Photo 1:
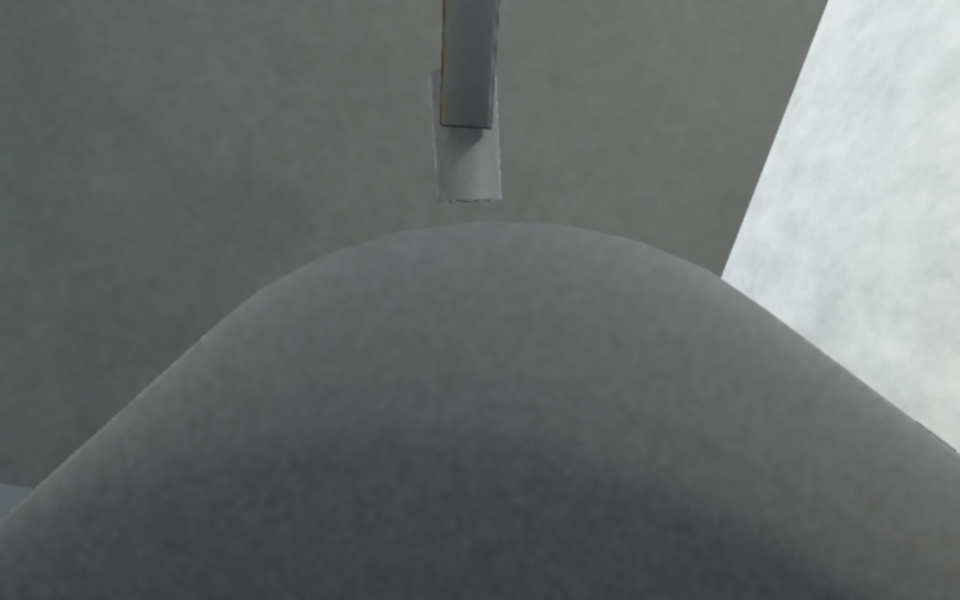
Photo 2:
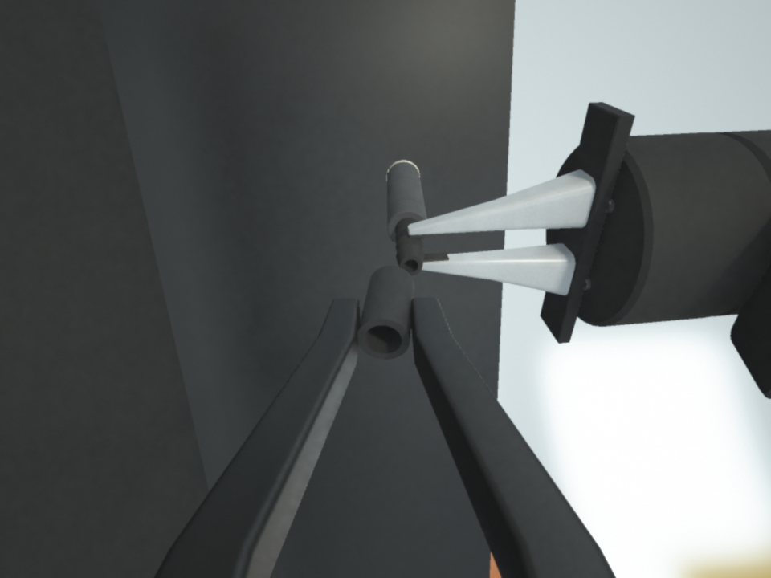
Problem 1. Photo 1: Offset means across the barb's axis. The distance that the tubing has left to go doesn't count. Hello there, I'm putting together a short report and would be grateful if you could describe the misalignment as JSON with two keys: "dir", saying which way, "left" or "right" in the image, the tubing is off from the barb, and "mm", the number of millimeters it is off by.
{"dir": "left", "mm": 2.4}
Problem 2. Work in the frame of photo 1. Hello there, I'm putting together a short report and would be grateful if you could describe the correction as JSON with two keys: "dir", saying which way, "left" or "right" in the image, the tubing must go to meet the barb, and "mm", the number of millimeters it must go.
{"dir": "right", "mm": 2.4}
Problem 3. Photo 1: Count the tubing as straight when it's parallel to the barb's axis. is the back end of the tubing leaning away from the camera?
yes
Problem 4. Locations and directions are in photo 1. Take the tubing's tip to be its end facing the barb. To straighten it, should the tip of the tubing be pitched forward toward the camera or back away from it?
The tip should be pitched back away from the camera.
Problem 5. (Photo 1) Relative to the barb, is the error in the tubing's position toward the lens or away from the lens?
Away from the lens
